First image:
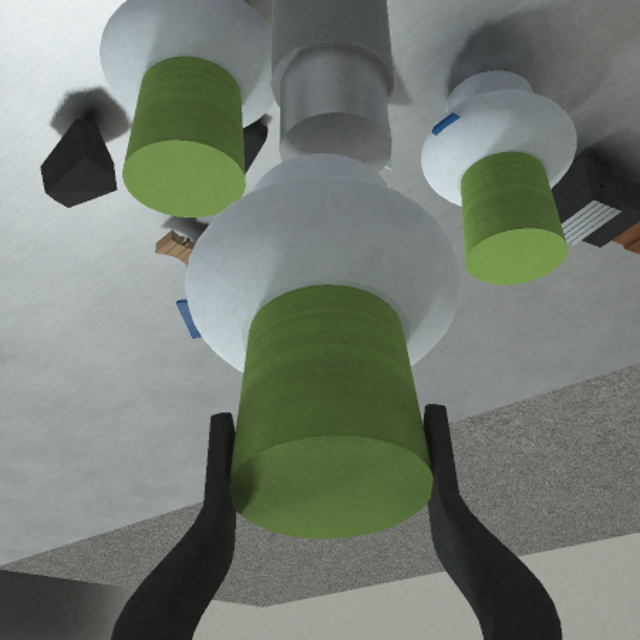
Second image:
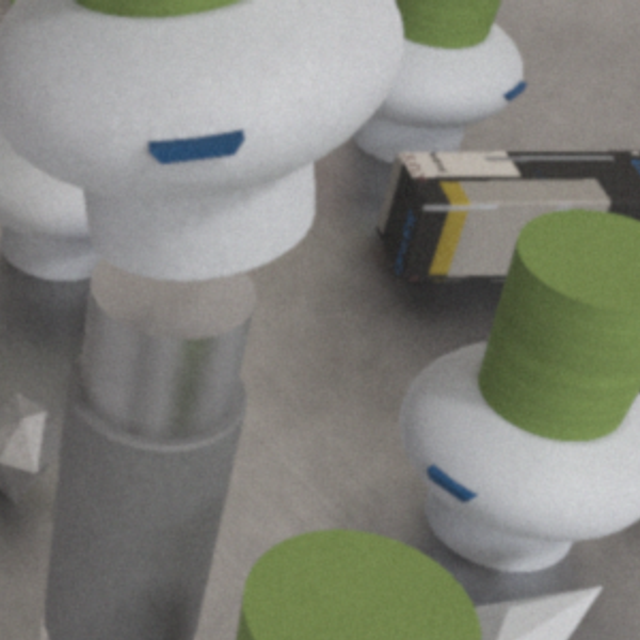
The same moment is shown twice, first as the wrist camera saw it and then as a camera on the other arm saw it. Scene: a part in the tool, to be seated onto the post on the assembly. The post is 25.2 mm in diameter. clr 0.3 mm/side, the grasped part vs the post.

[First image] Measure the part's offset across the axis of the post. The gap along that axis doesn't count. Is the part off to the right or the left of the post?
It's off to the left.

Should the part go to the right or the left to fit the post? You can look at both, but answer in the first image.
It should go to the right.

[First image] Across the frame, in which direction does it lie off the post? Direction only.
left

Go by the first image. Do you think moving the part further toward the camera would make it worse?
No

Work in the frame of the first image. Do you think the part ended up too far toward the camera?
No

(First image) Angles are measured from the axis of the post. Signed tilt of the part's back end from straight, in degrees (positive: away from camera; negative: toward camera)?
-12°

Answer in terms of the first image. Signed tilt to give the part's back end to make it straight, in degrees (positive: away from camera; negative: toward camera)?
+12°
